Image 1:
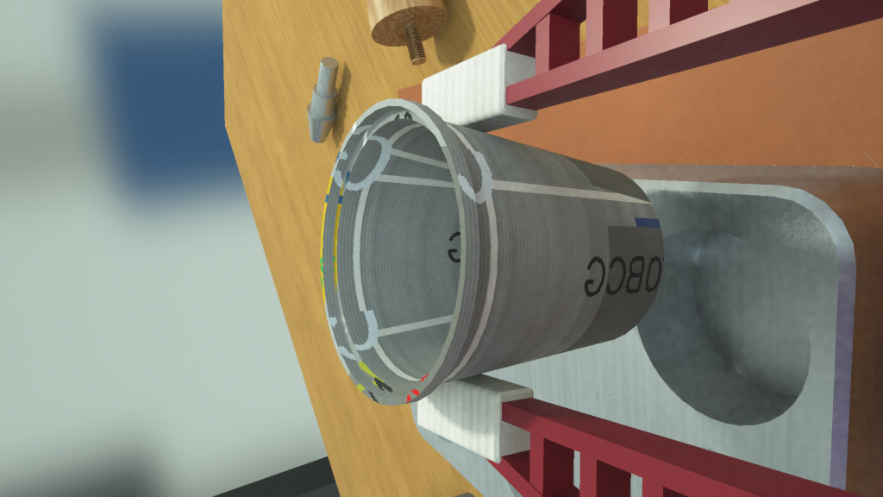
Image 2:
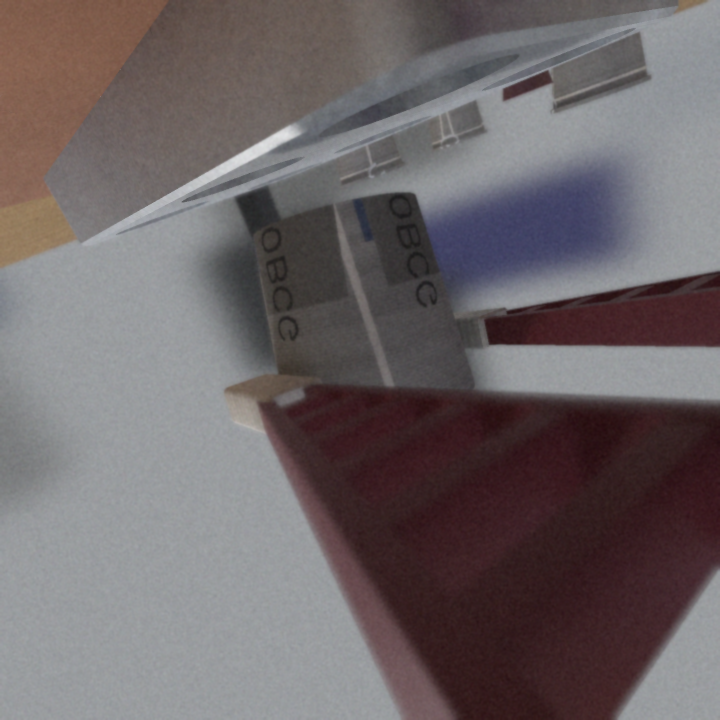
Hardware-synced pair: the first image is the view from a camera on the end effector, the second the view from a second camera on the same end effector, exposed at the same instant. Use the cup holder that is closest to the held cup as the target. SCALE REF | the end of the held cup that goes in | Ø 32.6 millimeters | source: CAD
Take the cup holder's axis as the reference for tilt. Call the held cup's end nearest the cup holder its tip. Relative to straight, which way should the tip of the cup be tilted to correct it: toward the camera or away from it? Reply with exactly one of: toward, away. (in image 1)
toward
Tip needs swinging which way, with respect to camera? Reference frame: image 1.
Toward the camera.
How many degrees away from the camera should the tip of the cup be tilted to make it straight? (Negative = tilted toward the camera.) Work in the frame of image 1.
-10.2°
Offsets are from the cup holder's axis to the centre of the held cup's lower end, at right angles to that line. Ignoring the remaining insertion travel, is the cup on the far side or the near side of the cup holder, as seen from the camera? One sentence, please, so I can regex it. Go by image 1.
It is on the far side.
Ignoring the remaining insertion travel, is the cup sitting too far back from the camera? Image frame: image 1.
Yes.
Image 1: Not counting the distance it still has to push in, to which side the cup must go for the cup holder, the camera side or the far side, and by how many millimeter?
To the camera side, 7.9 mm.
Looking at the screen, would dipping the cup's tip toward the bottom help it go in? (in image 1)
No
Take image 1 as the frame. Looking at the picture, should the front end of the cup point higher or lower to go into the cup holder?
higher
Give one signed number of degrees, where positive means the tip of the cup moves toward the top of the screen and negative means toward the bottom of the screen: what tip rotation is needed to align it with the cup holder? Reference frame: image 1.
8.9
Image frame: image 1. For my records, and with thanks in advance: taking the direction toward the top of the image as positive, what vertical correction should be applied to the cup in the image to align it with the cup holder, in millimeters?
-18.7 mm
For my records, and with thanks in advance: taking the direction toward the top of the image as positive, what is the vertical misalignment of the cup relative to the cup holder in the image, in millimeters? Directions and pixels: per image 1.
+18.7 mm
